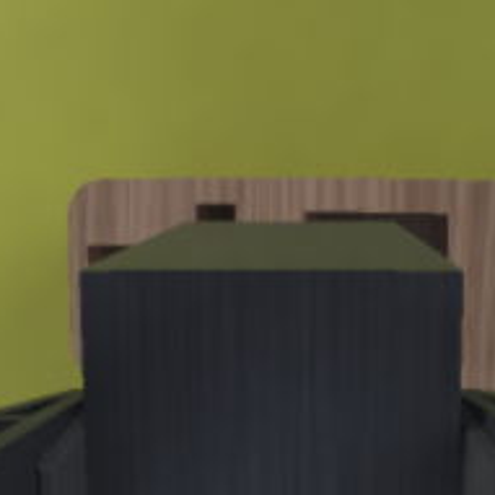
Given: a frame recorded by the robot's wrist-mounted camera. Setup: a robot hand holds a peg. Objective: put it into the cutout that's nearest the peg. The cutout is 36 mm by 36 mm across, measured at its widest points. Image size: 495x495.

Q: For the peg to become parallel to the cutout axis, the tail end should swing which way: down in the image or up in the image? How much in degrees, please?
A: up, 1°
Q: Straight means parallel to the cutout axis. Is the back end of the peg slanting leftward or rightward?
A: It slants rightward.
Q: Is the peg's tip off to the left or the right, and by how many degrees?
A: The left, 7°
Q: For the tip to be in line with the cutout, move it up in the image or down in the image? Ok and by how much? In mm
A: down, 1.1 mm
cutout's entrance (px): [375, 284]
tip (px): [289, 325]
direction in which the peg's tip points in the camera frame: [0.03, -0.23, 0.97]
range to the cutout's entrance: 29.1 cm
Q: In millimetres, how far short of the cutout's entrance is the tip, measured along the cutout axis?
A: Hard to tell when looking along the axis: about 74 to 104 mm. A look from the side would settle it.
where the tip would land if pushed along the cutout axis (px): [344, 279]
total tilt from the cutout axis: 7°
